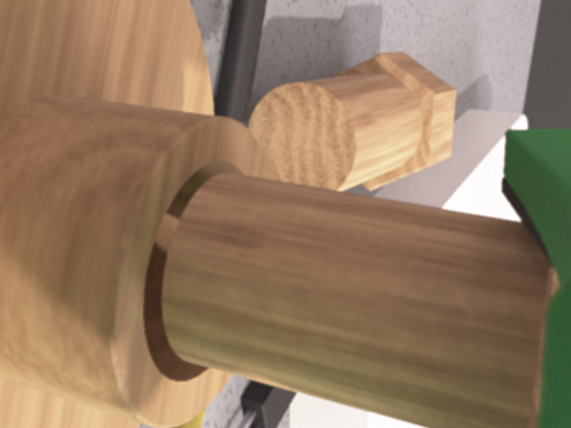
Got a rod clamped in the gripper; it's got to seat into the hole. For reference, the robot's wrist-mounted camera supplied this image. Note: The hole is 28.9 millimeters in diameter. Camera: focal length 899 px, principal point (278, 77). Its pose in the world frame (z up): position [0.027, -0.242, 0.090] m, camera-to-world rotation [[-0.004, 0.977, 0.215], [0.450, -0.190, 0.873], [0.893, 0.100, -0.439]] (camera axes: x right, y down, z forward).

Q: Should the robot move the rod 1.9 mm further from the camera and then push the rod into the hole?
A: Yes. It's already straight, so go ahead.
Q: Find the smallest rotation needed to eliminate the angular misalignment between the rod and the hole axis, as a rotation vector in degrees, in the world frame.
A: [0, 0, 0]
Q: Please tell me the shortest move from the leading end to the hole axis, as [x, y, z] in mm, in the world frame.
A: [1.5, 1.3, 0.0]
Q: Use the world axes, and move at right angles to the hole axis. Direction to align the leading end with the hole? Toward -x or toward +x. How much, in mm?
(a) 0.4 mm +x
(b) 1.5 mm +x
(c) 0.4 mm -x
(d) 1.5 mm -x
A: b
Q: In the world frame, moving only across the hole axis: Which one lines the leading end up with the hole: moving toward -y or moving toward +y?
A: +y
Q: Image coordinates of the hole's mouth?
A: (206, 269)
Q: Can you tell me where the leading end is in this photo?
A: (214, 266)
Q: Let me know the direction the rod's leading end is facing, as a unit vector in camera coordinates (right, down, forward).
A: [-0.89, -0.10, 0.44]
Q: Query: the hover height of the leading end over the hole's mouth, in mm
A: 2.1
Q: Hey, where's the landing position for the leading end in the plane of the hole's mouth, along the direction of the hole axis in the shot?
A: (201, 263)
